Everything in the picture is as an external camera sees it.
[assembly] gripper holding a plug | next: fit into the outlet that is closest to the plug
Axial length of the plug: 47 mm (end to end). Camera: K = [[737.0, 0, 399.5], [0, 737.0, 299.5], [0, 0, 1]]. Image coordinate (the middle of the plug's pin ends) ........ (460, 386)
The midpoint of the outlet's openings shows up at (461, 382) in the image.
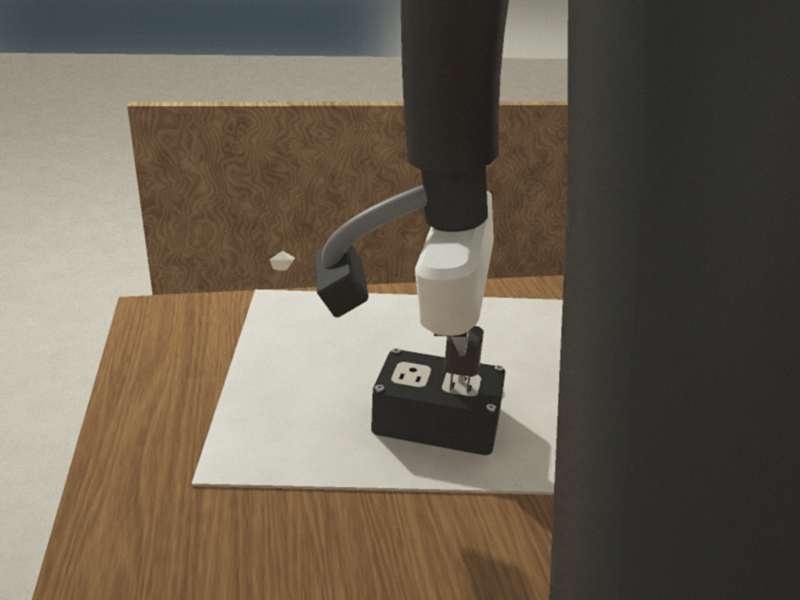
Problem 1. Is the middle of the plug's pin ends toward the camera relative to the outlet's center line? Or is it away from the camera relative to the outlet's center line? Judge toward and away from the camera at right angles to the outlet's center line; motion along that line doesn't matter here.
toward

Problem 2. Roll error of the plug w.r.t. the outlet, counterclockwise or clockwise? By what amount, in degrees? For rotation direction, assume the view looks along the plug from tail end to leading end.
2.7 degrees counterclockwise
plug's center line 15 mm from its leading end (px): (461, 369)
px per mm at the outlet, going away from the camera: 0.8
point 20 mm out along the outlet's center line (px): (464, 360)
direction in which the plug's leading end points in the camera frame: [-0.05, 0.87, 0.49]

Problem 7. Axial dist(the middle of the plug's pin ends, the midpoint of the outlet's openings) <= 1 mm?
yes
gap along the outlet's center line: 0.2 mm
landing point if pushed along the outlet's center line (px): (460, 386)
